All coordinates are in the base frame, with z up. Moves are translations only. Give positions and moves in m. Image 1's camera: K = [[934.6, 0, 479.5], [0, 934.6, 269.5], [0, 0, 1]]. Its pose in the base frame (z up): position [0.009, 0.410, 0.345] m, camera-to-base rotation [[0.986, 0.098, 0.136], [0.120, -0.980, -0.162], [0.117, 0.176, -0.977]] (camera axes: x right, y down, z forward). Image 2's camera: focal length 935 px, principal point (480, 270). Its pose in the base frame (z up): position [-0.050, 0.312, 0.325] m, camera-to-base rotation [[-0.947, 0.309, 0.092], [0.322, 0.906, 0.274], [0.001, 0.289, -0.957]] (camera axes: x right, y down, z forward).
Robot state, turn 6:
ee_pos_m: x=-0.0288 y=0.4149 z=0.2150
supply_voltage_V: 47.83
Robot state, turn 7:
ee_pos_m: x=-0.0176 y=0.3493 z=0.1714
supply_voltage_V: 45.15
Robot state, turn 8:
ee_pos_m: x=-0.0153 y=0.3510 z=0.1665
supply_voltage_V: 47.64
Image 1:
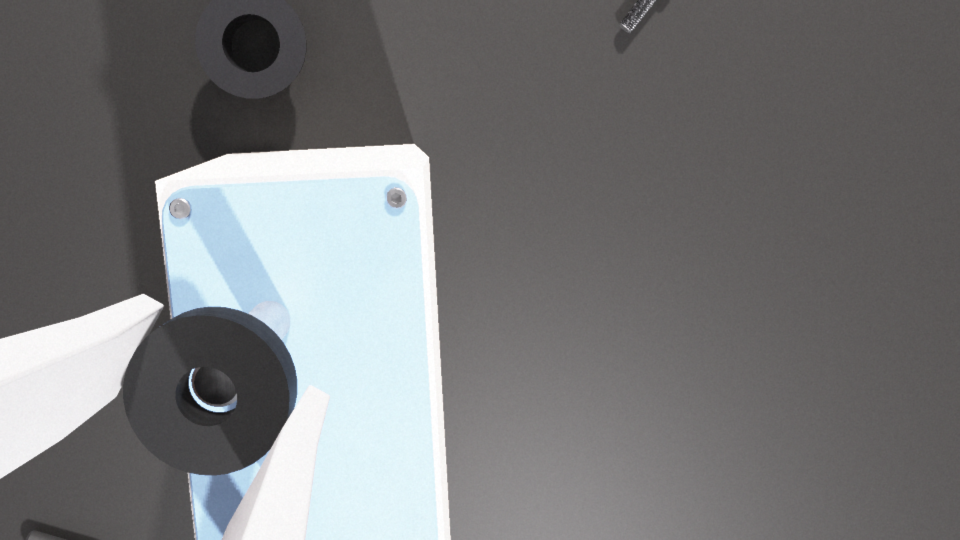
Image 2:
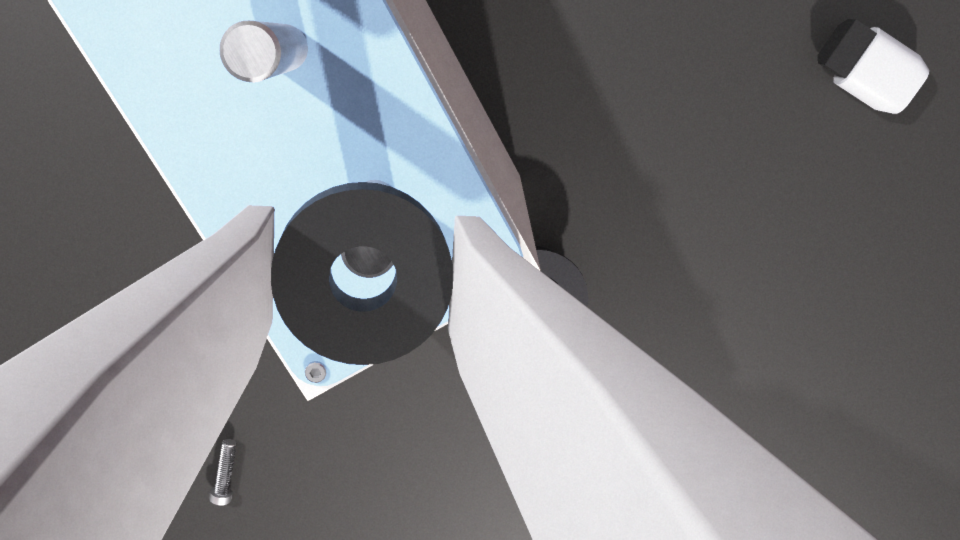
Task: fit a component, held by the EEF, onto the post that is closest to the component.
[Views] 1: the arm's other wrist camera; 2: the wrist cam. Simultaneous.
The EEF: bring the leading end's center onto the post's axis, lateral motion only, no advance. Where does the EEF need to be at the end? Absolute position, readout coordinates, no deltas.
x=-0.0168 y=0.3495 z=0.1663
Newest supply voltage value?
47.64 V
